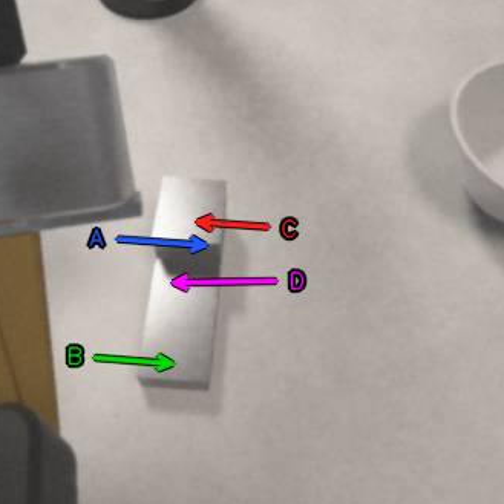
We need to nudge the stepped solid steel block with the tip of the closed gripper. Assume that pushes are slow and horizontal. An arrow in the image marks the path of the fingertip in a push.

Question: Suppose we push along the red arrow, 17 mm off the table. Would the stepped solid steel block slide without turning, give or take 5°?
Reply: No
